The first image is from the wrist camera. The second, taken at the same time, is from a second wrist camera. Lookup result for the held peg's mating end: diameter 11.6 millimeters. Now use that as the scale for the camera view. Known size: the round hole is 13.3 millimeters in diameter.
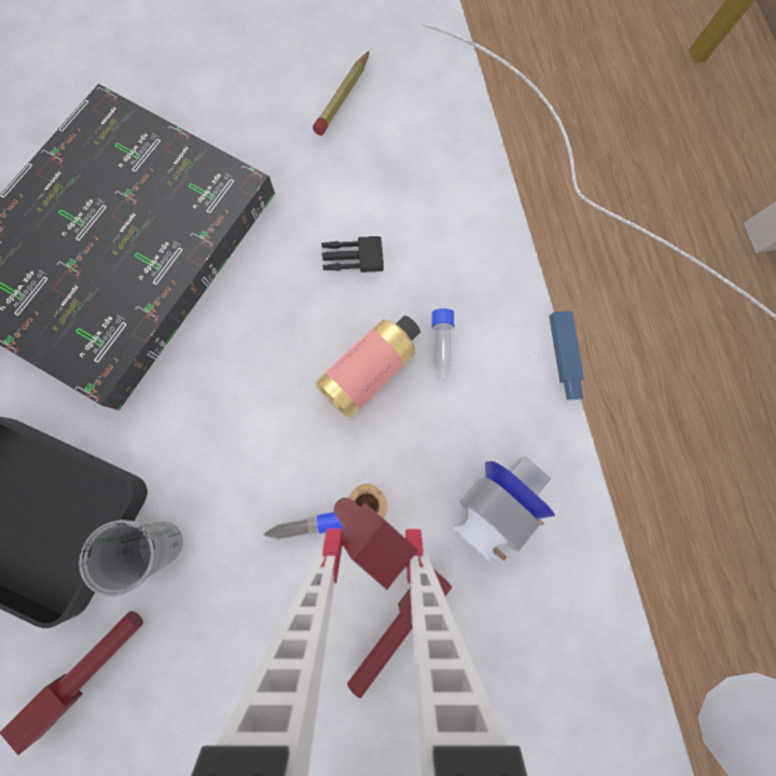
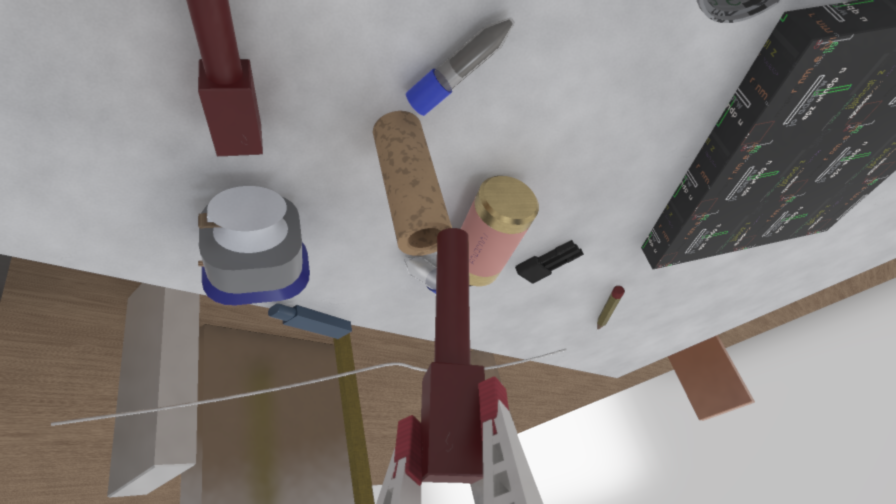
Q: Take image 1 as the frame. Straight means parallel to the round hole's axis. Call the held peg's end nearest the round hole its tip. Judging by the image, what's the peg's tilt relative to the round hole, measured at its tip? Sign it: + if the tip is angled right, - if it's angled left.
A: -12°
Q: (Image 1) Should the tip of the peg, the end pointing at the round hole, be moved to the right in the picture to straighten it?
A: Yes
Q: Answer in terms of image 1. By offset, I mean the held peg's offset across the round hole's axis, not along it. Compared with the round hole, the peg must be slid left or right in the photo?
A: Right
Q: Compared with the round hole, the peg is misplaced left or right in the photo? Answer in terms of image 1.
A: Left
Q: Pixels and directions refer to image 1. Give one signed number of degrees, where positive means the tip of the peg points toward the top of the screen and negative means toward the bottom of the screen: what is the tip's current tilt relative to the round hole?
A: 7
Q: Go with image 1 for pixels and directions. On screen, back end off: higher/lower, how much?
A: Lower, 7°
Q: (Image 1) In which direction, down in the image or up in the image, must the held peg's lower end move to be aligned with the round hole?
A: up
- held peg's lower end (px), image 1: (344, 508)
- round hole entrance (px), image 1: (366, 506)
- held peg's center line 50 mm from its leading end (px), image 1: (365, 532)
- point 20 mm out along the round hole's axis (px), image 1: (366, 508)
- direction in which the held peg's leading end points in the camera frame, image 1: [-0.26, 0.08, 0.96]
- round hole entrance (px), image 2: (425, 239)
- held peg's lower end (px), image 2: (452, 236)
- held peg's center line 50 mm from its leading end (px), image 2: (452, 369)
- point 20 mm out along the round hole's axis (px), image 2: (437, 284)
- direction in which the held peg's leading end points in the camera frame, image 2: [0.01, -0.85, 0.52]
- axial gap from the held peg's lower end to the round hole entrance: 5.1 mm
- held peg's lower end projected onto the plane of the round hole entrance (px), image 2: (449, 225)
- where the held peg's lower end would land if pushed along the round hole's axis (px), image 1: (345, 508)
